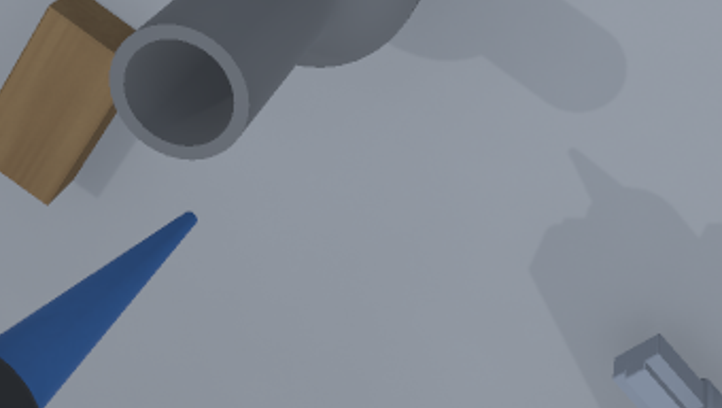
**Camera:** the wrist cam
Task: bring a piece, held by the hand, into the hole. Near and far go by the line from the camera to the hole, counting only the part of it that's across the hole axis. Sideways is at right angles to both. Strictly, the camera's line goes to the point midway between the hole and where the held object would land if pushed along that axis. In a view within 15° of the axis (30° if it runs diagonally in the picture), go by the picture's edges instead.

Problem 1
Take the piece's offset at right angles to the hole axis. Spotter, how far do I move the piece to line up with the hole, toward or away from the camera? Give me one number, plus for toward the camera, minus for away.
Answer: +13.2 mm

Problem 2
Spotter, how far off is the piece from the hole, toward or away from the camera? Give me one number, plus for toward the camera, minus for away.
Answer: -13.2 mm

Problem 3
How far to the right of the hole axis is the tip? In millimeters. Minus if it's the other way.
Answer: 11.3

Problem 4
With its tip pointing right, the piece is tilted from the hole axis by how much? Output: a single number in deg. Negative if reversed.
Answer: 8

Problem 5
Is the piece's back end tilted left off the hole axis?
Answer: Yes

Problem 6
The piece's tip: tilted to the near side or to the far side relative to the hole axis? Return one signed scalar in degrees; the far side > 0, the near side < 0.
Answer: -8

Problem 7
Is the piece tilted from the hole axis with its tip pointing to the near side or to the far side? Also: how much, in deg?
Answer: Near side, 8°

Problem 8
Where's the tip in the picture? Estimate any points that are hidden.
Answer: [190, 217]

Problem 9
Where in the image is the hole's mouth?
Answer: [178, 93]

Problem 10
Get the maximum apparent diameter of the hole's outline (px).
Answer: 119 px

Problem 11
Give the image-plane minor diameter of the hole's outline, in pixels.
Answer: 97 px

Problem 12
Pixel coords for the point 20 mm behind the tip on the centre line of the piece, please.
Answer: [86, 311]

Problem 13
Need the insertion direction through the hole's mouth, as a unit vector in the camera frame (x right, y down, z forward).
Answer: [0.21, -0.34, 0.92]

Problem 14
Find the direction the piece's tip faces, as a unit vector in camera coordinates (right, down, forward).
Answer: [0.40, -0.34, 0.85]

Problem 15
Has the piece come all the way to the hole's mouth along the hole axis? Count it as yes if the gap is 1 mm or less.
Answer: Yes

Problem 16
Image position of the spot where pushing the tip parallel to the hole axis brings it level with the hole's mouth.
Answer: [191, 216]
